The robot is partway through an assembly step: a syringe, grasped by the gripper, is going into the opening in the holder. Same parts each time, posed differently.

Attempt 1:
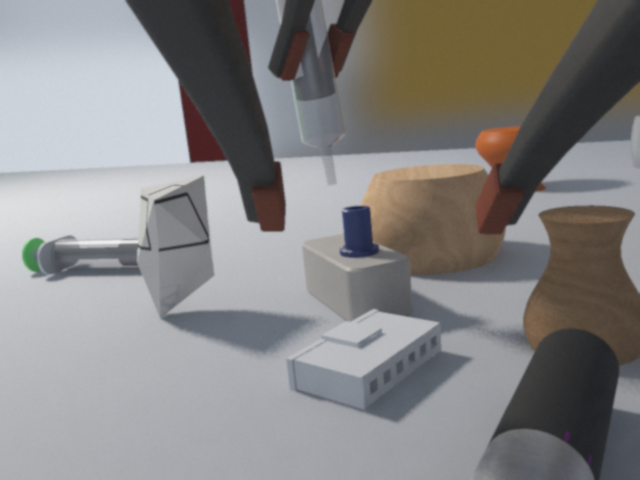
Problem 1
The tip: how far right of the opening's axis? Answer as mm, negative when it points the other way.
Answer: -7.5
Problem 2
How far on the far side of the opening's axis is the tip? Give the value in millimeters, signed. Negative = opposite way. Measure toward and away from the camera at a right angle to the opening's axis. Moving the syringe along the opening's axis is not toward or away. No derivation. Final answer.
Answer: -1.4

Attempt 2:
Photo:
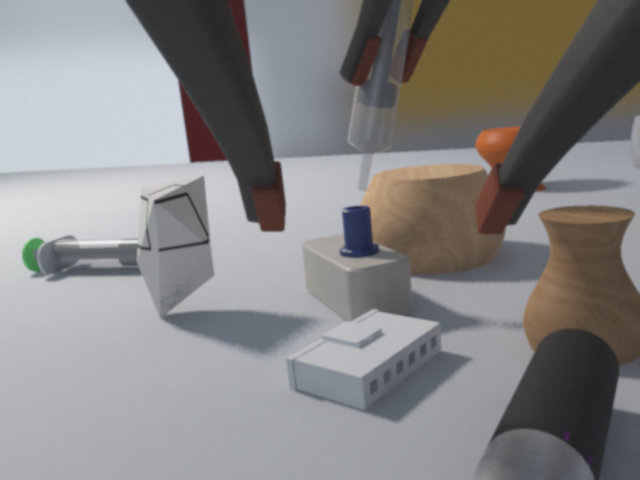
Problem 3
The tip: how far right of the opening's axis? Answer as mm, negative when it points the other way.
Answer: 2.5
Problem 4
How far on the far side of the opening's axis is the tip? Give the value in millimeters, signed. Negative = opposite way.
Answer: 0.4

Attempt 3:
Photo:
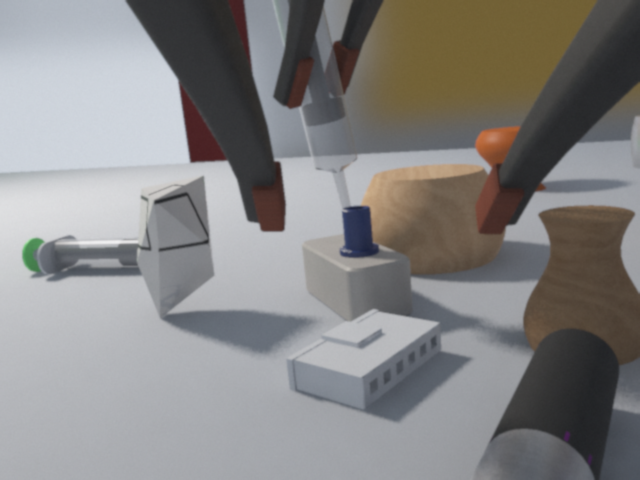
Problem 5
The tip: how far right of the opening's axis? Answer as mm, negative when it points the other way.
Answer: -3.3
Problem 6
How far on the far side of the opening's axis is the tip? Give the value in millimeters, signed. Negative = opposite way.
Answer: 0.9

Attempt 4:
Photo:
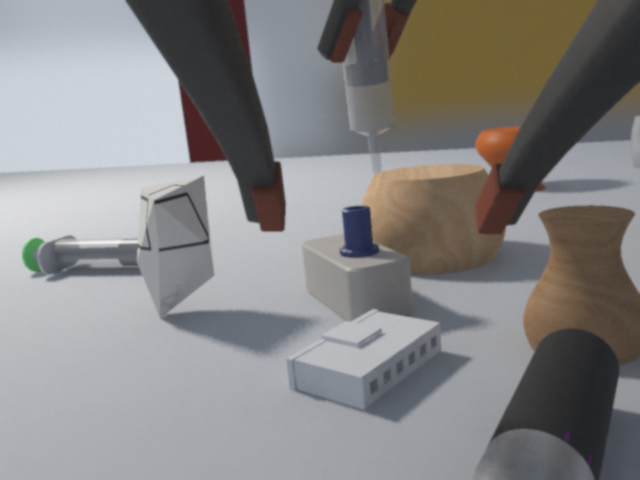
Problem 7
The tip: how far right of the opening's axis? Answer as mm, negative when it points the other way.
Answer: 8.4
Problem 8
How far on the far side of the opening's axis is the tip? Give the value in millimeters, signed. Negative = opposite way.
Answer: 5.3

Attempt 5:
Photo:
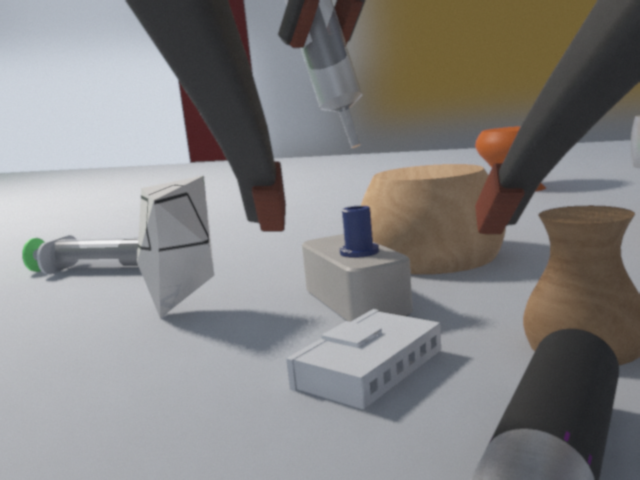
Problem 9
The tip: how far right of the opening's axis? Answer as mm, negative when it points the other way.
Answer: 1.7
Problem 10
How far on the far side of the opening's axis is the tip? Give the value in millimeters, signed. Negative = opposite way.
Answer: -0.3

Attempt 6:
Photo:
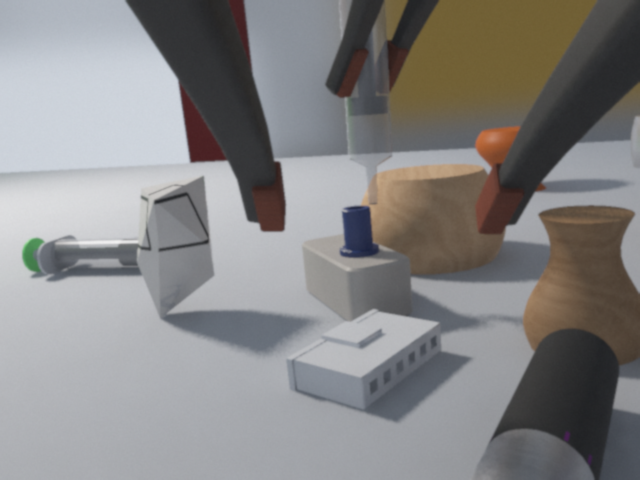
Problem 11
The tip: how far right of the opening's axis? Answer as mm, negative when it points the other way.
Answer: 6.2
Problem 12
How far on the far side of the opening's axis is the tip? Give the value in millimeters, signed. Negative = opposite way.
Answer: 4.0

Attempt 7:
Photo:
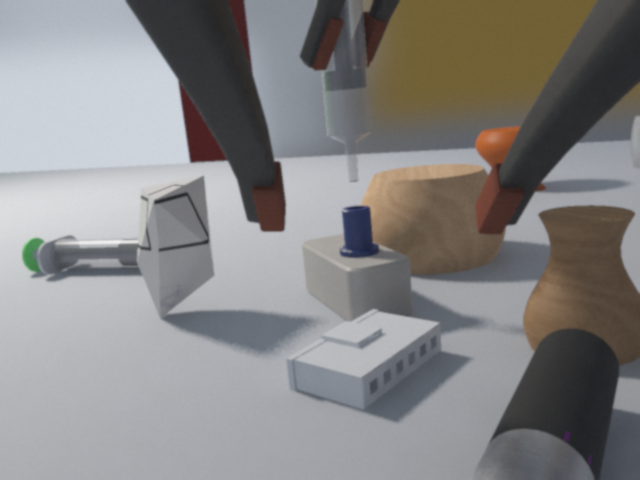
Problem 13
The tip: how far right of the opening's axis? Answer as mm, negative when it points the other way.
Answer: 0.0
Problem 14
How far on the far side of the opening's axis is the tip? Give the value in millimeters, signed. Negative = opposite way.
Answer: 0.0

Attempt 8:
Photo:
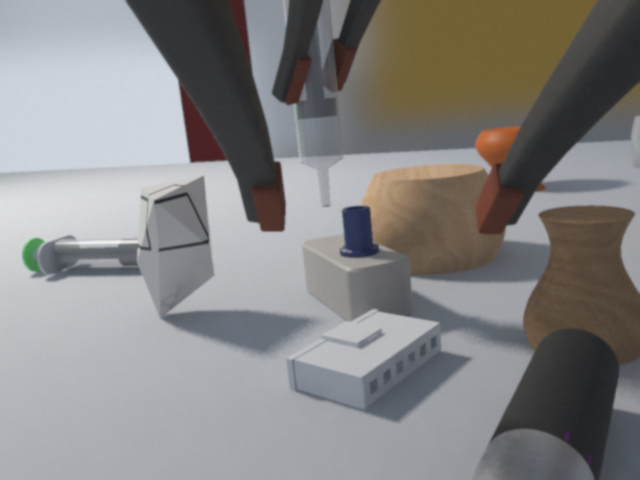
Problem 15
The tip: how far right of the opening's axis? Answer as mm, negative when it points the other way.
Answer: -10.4
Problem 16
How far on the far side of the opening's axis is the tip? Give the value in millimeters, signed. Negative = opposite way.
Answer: 2.6
